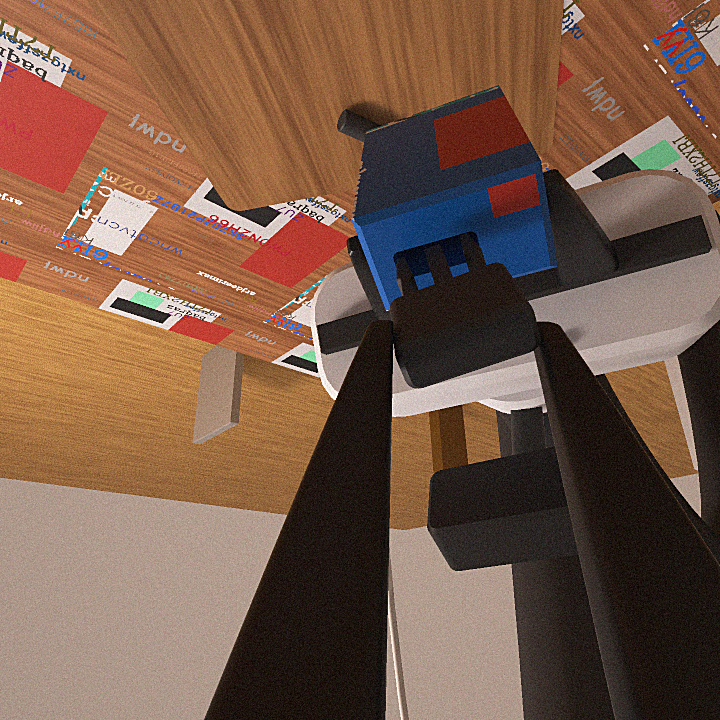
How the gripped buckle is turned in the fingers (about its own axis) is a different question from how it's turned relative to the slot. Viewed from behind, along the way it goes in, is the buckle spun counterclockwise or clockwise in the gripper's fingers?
counterclockwise
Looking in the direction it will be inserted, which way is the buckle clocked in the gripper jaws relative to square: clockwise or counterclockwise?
Counterclockwise
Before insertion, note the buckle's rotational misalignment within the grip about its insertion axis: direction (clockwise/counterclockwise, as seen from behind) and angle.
Counterclockwise, 21°
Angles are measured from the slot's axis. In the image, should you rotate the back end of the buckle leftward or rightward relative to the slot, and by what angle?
Leftward, 5°
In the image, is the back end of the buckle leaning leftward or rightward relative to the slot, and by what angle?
Rightward, 5°
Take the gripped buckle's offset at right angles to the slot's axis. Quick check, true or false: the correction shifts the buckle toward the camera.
False
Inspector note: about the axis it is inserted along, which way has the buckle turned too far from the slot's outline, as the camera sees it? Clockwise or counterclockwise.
counterclockwise
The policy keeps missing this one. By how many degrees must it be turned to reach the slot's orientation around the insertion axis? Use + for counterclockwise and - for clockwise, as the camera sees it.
-3°
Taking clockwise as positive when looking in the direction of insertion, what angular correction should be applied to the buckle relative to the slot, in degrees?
3°
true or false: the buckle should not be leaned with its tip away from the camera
true
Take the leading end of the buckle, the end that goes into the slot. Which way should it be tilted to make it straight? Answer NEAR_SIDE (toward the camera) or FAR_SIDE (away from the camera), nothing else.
NEAR_SIDE
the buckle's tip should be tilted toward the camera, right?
yes
